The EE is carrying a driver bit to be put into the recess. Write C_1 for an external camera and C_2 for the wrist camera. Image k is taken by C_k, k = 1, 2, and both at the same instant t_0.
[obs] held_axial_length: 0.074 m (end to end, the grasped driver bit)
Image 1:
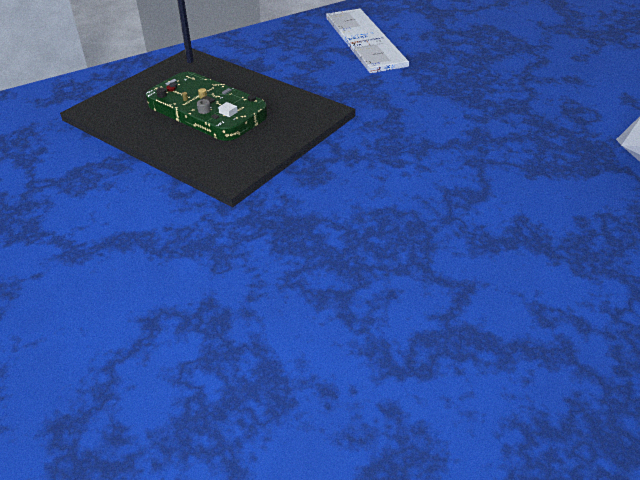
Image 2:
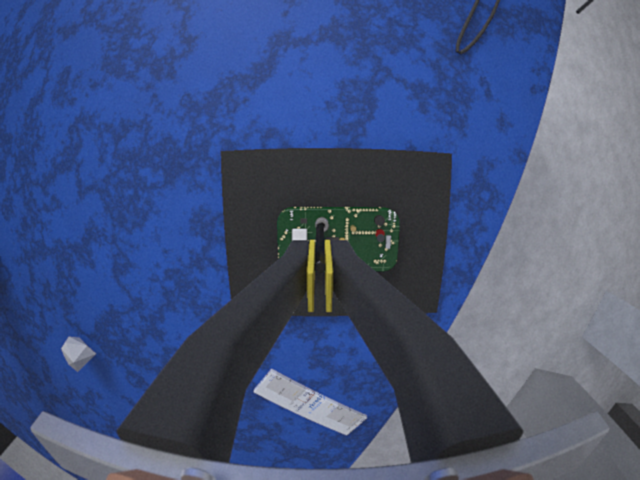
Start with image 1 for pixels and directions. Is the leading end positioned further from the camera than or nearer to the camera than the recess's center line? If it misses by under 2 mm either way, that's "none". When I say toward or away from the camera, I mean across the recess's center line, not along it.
nearer
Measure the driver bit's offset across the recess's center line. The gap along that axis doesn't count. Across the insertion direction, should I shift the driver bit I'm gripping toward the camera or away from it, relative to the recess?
I should shift it away from the camera.
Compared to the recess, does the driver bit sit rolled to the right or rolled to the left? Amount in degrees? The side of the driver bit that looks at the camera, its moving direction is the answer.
Unclear from this view: somewhere between 28° left and 6° right. A closer look or another angle would help.
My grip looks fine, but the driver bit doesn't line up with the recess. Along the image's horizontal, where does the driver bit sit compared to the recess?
To the left of it.
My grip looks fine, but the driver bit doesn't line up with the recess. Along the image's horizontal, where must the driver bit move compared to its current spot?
To the right of it.
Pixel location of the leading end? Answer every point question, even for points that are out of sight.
[190, 61]
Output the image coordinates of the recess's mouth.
[203, 102]
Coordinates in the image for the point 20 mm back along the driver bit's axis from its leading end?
[186, 34]
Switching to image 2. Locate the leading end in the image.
[319, 226]
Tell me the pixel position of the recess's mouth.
[321, 225]
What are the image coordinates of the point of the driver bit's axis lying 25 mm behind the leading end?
[319, 236]
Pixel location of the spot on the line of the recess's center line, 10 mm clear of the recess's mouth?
[322, 228]
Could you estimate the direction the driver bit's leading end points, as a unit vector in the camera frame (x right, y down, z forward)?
[0.00, -0.25, 0.97]
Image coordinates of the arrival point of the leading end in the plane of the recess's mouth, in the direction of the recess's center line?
[320, 215]
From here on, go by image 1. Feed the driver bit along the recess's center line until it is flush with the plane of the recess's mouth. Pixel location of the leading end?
[197, 106]
